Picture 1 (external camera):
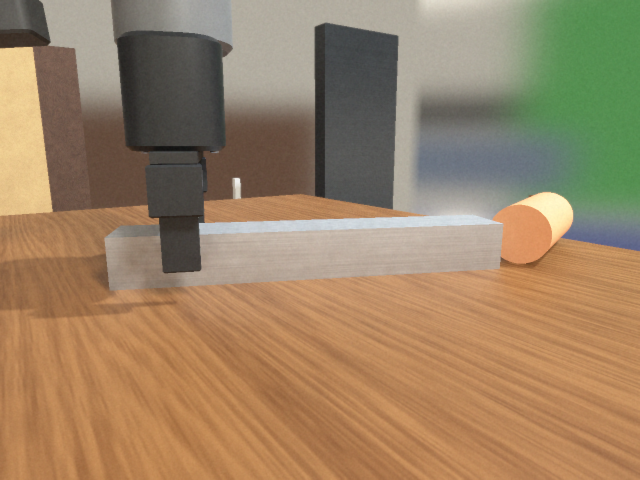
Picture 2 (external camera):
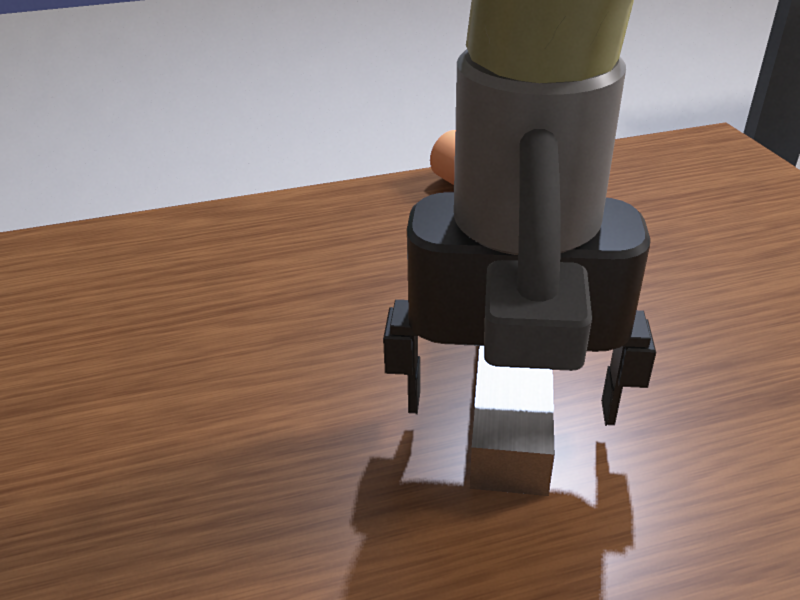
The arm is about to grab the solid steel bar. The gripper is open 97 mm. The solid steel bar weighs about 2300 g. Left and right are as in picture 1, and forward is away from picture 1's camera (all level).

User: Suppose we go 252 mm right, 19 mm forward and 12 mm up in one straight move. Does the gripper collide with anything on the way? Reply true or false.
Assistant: true
